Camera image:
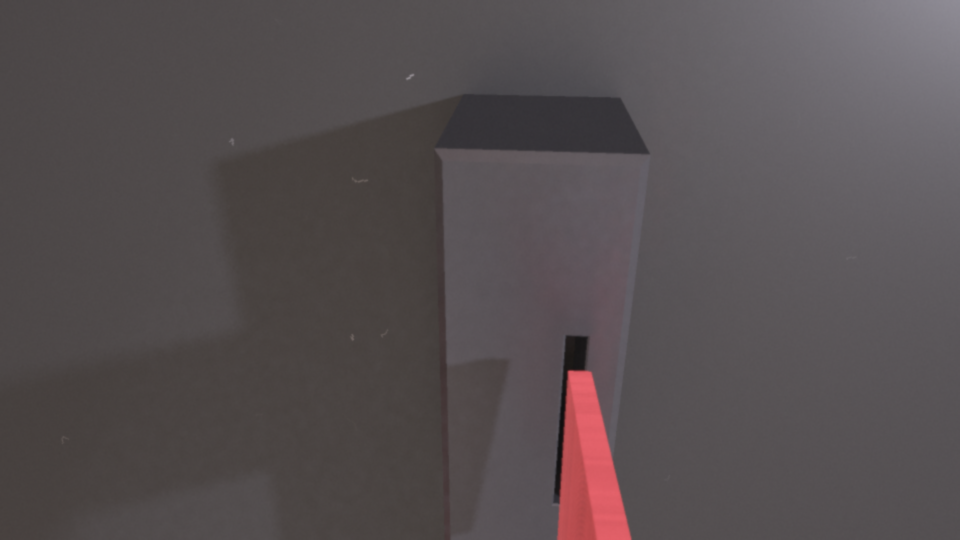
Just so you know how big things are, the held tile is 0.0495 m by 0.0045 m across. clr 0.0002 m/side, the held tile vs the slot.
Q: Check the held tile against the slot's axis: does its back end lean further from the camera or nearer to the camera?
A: nearer
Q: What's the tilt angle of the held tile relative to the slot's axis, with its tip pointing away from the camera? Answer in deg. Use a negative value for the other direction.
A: 7
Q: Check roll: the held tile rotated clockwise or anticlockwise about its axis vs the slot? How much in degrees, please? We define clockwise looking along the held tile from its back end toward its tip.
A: 0°
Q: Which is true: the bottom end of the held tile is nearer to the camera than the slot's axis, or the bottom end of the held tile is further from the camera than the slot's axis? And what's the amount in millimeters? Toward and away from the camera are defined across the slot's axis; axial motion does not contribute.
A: nearer, 0.1 mm
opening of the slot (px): (569, 427)
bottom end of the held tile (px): (572, 474)
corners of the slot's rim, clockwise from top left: (565, 336), (588, 337), (572, 506), (553, 504)
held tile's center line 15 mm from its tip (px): (579, 523)
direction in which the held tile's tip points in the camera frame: [0.05, -0.33, 0.94]
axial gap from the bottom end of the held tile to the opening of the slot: 15.4 mm
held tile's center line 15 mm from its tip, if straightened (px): (575, 530)
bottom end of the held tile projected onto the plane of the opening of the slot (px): (569, 427)
